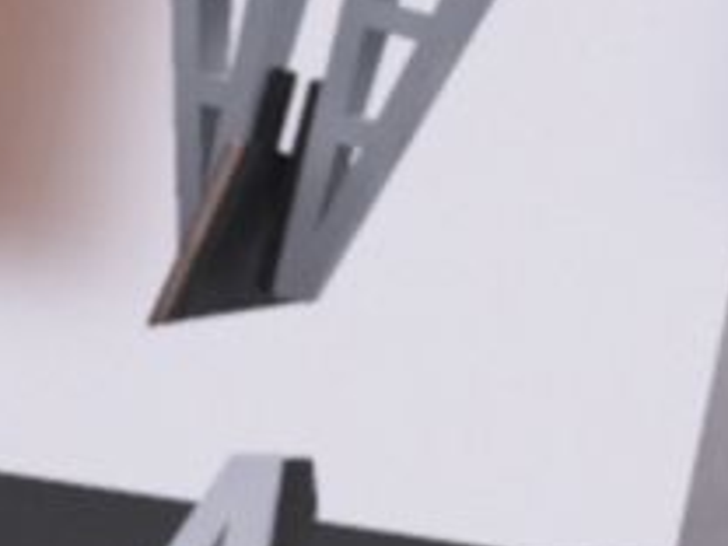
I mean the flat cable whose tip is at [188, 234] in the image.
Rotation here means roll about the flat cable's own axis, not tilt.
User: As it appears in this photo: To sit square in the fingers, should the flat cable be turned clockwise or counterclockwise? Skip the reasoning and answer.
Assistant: counterclockwise
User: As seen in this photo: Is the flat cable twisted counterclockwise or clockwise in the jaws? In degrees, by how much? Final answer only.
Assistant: clockwise, 9°
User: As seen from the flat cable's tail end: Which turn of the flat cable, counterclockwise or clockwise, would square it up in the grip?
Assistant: clockwise
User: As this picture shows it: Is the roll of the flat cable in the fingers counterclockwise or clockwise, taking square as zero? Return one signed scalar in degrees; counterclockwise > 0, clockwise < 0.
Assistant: -9
